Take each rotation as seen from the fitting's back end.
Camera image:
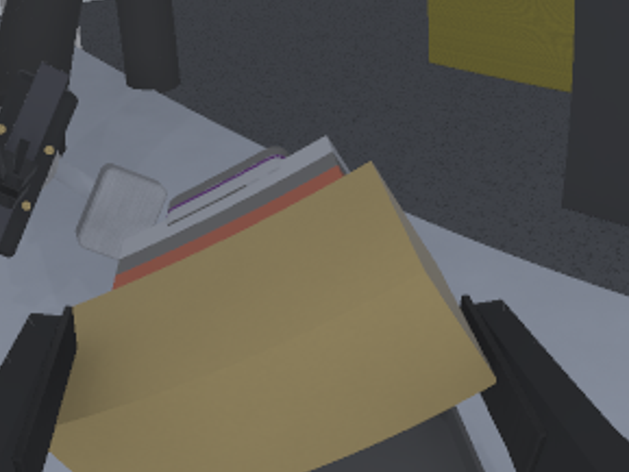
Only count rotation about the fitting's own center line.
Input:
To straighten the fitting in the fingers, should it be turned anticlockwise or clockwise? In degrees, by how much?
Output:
clockwise, 31 deg
